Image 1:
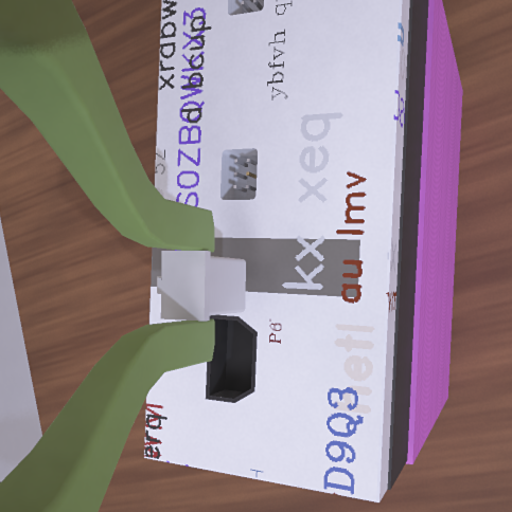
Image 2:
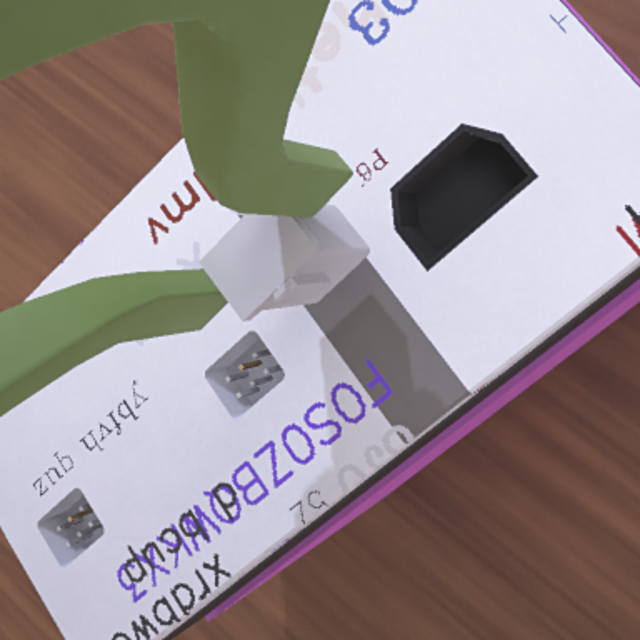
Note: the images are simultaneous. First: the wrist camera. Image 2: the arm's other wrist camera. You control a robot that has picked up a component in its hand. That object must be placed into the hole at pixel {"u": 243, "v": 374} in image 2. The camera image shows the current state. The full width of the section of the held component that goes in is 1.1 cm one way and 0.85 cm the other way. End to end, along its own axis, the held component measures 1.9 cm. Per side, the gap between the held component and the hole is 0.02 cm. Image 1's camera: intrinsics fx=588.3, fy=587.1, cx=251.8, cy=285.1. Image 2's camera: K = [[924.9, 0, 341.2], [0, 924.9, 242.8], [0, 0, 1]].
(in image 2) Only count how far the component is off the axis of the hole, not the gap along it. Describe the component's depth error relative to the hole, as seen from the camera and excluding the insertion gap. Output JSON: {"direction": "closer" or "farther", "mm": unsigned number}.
{"direction": "closer", "mm": 20}
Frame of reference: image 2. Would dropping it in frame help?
Yes
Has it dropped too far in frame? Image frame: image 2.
No
